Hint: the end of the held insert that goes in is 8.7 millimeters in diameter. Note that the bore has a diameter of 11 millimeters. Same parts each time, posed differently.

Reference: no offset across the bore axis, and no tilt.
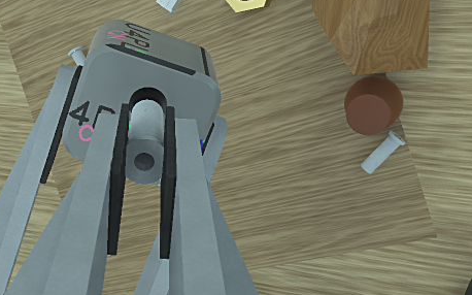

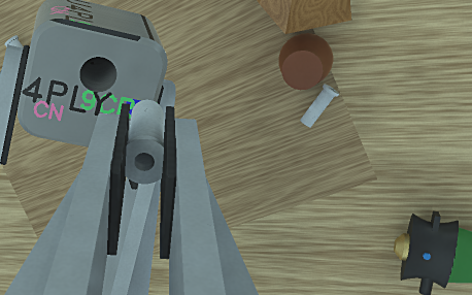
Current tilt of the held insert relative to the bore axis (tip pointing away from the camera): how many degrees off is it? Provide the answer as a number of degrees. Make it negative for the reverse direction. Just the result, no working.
2
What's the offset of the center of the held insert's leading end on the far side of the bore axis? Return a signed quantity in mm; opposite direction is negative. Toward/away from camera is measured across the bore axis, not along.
8.2
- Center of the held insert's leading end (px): (147, 114)
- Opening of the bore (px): (98, 74)
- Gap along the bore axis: 16.3 mm

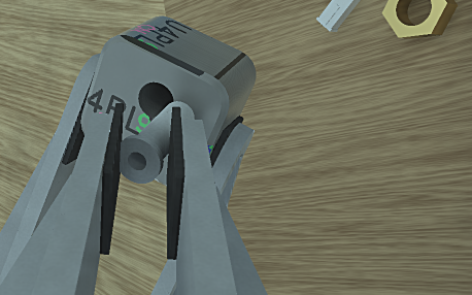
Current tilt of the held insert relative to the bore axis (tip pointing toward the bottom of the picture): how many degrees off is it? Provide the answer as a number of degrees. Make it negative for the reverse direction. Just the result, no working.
-2
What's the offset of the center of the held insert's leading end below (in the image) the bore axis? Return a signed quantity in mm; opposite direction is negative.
1.8
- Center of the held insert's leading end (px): (179, 116)
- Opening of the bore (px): (155, 100)
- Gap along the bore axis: 3.9 mm

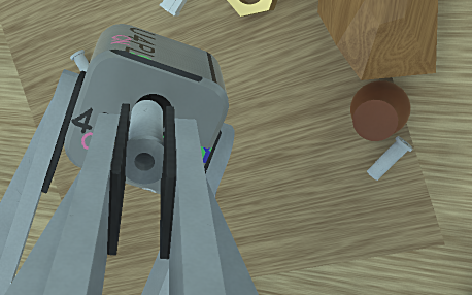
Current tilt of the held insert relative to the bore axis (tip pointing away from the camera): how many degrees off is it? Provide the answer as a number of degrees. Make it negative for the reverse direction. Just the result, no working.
0
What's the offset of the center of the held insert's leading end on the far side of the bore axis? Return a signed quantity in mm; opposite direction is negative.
0.4
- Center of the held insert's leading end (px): (147, 114)
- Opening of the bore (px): (153, 112)
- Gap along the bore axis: 1.0 mm

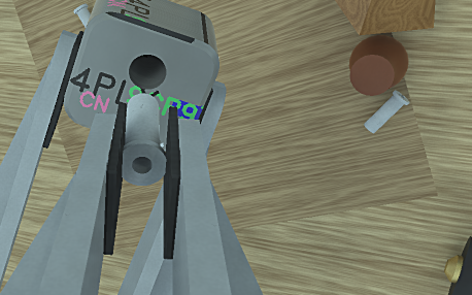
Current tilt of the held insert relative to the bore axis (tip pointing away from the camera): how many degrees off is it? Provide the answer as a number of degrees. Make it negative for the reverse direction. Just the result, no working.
-1
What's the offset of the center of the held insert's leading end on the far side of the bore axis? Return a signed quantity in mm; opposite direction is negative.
4.5
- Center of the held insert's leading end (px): (142, 107)
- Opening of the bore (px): (147, 72)
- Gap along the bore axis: 14.2 mm

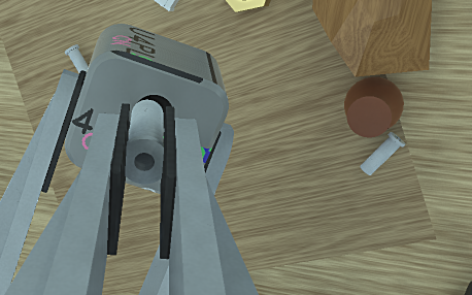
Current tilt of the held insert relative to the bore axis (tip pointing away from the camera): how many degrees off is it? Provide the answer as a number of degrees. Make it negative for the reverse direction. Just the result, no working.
0
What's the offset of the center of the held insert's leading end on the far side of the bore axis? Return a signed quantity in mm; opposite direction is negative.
-0.2
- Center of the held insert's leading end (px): (147, 114)
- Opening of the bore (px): (153, 113)
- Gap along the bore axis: 1.5 mm

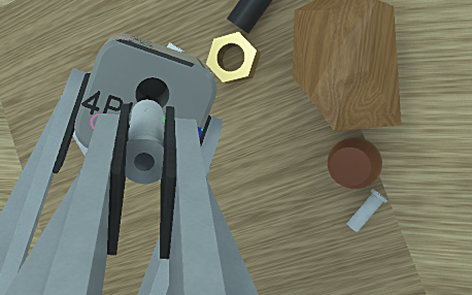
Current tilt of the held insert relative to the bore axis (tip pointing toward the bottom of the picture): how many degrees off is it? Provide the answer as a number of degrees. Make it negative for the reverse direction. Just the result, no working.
-11
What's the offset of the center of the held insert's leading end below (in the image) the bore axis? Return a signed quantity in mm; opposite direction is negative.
0.6
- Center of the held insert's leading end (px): (147, 114)
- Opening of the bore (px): (152, 94)
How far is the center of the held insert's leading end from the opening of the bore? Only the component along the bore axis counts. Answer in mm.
Unclear from nearly end-on: roughly 24 to 45 mm. A side view would settle it.

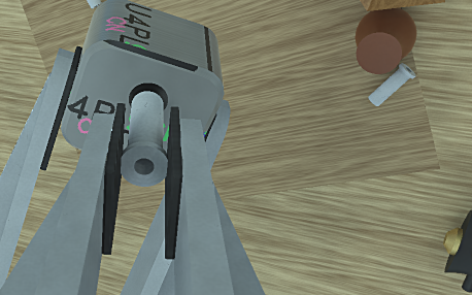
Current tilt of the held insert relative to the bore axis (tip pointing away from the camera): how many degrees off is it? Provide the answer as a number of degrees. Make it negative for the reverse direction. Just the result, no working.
2
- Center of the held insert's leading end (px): (147, 105)
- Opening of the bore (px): (148, 99)
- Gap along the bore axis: 2.8 mm
